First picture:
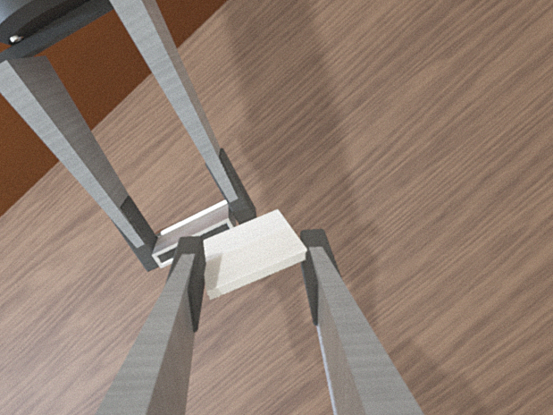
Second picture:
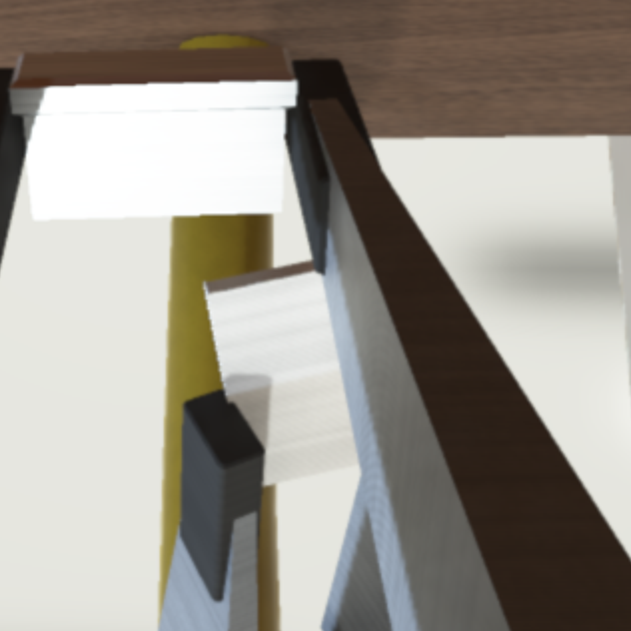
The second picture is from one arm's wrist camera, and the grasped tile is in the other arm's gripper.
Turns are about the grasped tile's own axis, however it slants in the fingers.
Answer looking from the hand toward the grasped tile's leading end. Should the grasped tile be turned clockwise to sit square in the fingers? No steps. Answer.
Yes
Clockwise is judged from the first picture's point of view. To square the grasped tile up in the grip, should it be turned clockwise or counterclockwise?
Clockwise
